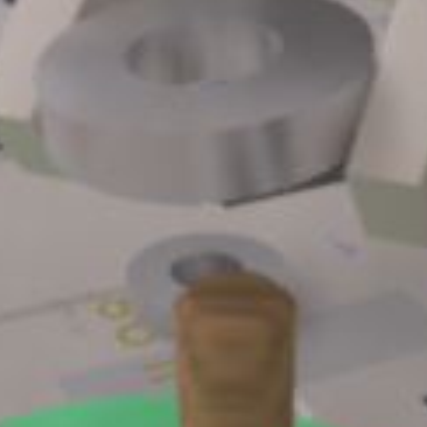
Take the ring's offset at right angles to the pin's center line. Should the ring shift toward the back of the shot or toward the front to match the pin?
Toward the back
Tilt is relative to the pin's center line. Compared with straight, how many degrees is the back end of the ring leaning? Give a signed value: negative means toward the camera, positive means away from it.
-6°
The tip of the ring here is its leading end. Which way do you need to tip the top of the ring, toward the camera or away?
away
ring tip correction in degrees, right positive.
-5
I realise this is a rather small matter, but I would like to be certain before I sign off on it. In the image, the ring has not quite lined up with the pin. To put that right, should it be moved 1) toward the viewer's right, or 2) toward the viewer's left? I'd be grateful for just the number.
1
